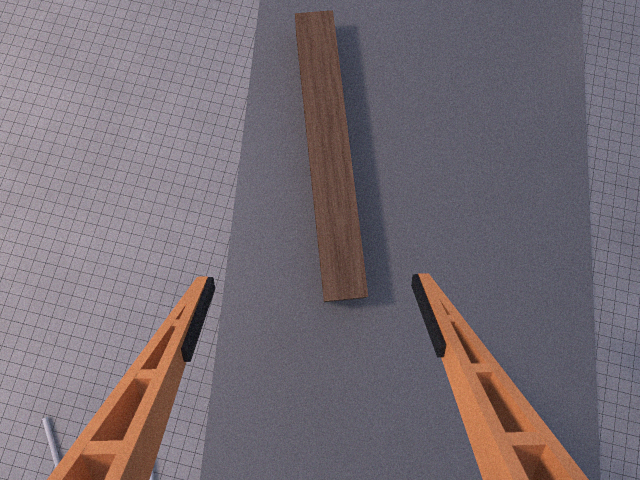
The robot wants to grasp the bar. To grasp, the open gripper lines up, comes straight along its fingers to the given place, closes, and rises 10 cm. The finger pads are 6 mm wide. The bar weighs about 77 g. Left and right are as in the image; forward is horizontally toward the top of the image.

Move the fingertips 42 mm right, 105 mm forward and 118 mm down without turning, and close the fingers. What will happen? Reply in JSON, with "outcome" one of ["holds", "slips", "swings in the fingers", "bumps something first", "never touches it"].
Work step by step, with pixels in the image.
Open fingertips: [320, 148] and [425, 147]
Their height above the table: 13 mm
Way in: a finger hits the bar at [317, 158].
Answer: {"outcome": "bumps something first"}

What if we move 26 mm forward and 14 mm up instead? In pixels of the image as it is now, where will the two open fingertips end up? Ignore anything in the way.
[208, 207] and [417, 204]

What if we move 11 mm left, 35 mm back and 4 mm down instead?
[184, 376] and [385, 372]

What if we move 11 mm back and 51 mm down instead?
[237, 314] and [388, 311]

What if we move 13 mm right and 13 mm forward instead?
[250, 248] and [443, 245]

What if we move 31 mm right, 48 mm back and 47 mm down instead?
[299, 393] and [457, 390]

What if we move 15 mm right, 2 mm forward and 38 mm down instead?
[264, 285] and [423, 283]

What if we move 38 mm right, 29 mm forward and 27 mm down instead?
[313, 223] and [476, 221]
